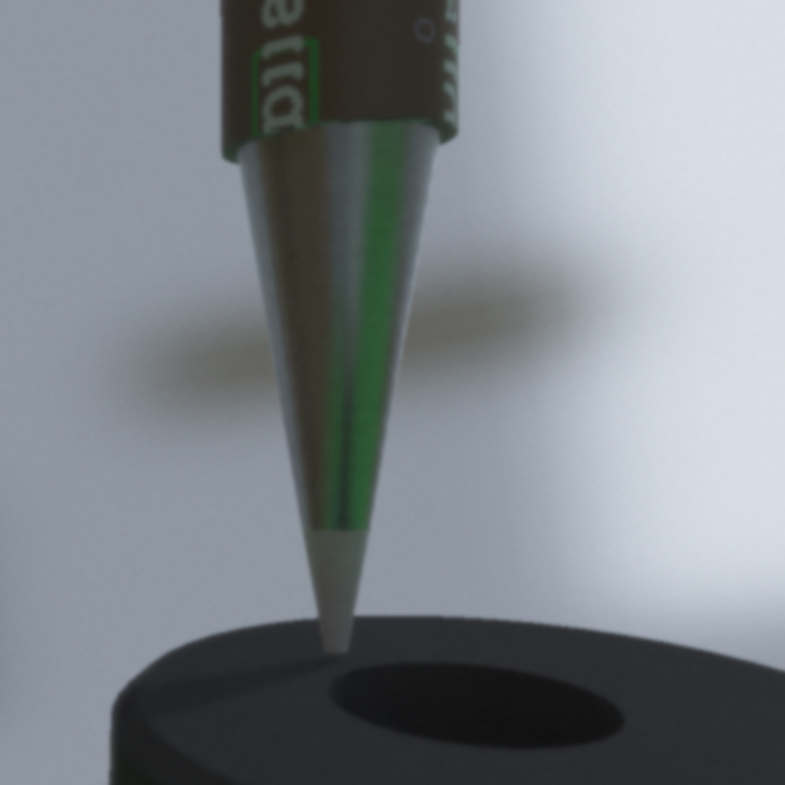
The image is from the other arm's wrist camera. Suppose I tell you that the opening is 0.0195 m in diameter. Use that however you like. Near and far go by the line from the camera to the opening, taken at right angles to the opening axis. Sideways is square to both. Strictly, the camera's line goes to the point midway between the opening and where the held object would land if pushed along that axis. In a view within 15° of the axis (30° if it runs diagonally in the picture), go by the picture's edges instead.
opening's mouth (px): (471, 701)
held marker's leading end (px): (335, 651)
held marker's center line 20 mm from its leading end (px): (336, 393)
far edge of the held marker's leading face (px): (336, 649)
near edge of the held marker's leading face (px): (335, 652)
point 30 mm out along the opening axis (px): (512, 265)
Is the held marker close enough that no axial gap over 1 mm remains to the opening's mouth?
yes
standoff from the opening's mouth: 0.7 mm
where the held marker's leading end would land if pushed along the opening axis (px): (335, 659)
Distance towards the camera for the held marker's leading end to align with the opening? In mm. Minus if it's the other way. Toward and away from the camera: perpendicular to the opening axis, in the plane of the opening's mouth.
7.8
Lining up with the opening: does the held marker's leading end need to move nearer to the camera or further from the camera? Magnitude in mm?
7.8 mm nearer
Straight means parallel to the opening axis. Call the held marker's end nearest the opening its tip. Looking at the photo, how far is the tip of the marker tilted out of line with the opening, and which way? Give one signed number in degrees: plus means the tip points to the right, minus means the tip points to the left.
4°
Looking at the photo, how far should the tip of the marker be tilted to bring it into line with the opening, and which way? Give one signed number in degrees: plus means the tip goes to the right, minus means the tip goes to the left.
-4°
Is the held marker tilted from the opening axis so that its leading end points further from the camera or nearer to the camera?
nearer
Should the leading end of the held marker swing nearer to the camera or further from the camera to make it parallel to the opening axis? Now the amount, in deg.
7° further
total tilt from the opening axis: 8°
